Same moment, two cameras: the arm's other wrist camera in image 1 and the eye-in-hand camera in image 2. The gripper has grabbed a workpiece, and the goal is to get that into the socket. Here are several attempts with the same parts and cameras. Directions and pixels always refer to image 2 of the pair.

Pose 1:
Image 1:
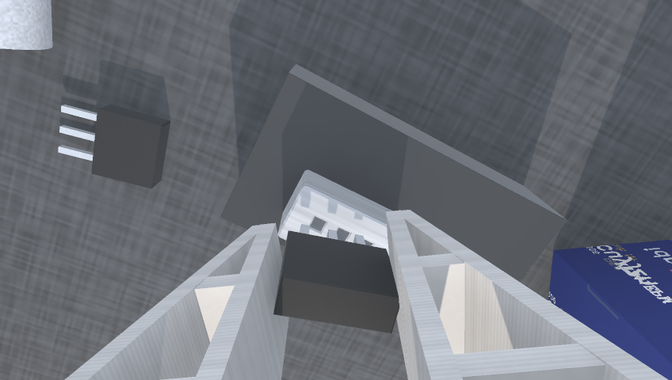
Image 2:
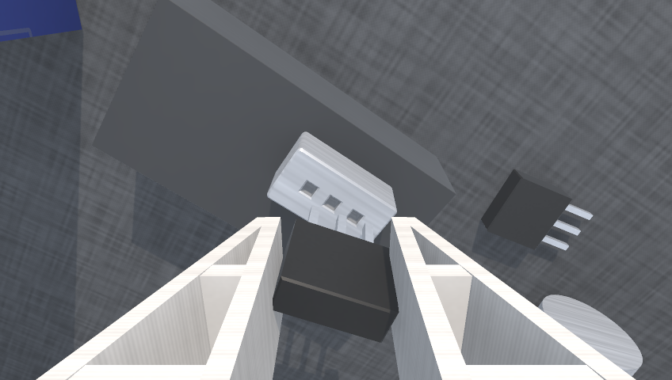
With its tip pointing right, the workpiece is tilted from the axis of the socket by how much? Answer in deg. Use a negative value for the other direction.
2
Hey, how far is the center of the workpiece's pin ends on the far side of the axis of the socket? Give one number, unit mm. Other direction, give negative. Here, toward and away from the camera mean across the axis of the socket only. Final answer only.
2
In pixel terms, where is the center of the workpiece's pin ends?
(341, 218)
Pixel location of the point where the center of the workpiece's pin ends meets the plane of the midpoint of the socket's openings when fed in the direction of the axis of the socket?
(341, 212)

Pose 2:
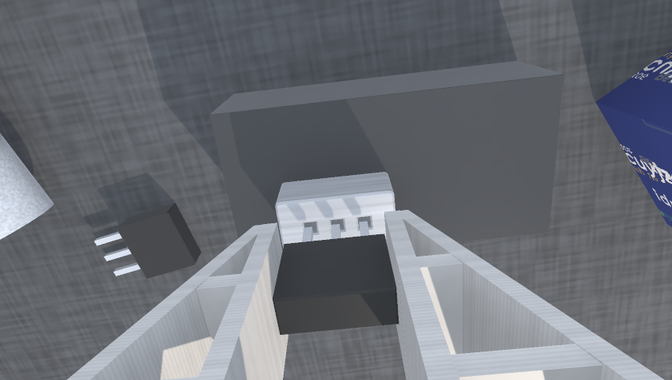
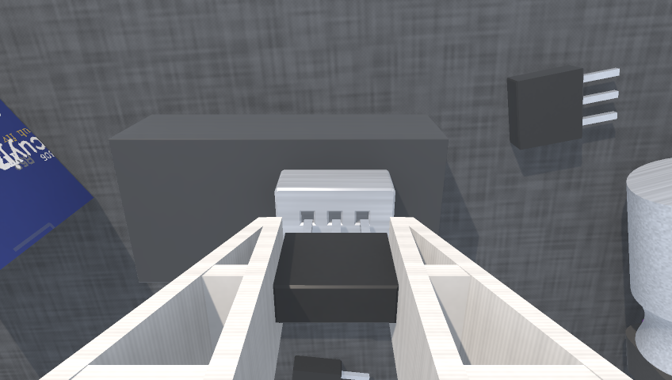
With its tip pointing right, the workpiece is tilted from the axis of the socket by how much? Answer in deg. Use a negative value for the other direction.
0
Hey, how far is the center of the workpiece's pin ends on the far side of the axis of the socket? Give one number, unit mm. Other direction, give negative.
0
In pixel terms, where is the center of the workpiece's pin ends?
(336, 223)
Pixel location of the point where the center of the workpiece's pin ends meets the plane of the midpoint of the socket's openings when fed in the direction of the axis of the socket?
(336, 219)
